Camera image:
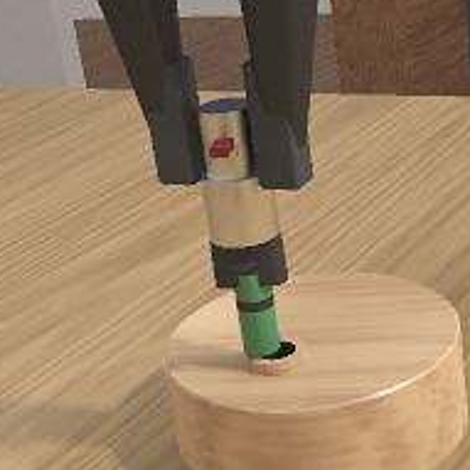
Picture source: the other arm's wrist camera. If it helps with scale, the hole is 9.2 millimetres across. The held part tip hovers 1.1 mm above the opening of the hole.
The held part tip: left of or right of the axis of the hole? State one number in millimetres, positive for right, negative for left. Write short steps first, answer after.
Tip at (262, 347), hole at (276, 350)
Gap along the axis ≈ 1.1 mm
Pushed straight in, it lands at (262, 351)
Its miss has a component of 13.3 px left
Scale that way ≈ 4.33 px/mm
Offset = 13.3 / 4.33 = 3.1 mm
Answer: -3.1

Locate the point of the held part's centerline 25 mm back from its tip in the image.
(247, 248)

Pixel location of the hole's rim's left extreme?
(256, 353)

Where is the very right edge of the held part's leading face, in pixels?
(280, 344)

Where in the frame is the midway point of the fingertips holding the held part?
(234, 181)

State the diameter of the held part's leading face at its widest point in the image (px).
36

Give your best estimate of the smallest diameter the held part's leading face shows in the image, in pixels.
16

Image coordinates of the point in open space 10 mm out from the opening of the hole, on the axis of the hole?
(270, 311)

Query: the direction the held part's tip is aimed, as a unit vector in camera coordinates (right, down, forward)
[0.14, 0.93, 0.34]
